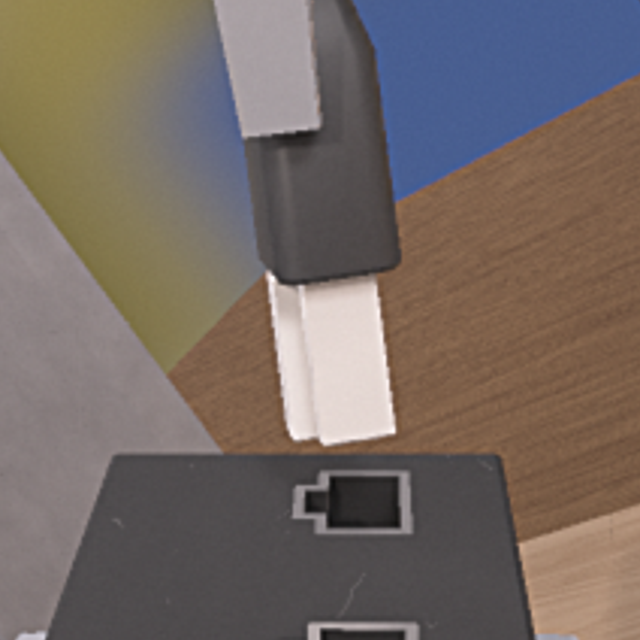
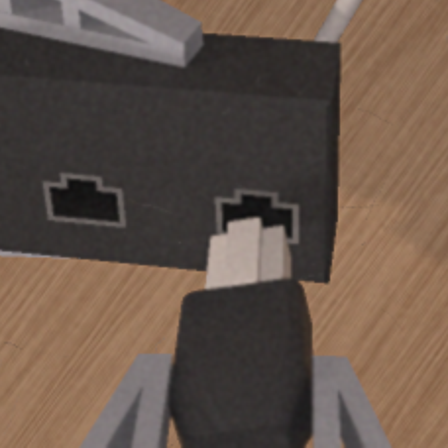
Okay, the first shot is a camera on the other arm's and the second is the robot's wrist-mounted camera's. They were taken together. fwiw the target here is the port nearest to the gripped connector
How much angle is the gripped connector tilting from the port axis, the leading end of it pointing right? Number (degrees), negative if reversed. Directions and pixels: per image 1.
7
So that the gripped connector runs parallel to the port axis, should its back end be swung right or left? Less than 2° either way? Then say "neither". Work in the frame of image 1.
right
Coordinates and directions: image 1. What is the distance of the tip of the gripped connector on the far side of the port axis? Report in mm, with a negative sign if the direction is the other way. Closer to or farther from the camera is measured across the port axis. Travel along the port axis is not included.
0
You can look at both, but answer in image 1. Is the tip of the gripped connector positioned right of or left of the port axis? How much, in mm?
left, 1 mm
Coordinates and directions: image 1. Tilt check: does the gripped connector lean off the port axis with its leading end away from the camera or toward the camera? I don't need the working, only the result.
toward
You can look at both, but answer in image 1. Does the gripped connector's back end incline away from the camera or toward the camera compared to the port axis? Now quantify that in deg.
away, 7°
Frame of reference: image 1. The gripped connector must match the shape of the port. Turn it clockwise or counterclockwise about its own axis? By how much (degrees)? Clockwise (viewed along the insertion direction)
clockwise, 11°
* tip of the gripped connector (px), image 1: [349, 426]
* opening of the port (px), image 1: [363, 501]
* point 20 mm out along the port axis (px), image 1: [362, 293]
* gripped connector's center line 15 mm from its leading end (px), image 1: [328, 265]
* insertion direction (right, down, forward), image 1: [0.01, 0.99, 0.15]
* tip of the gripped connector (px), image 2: [251, 247]
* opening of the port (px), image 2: [257, 220]
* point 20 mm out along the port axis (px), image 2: [236, 315]
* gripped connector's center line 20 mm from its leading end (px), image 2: [246, 337]
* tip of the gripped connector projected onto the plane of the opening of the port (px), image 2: [258, 214]
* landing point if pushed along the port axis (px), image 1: [349, 500]
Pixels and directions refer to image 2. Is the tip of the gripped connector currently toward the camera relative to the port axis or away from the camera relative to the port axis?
toward
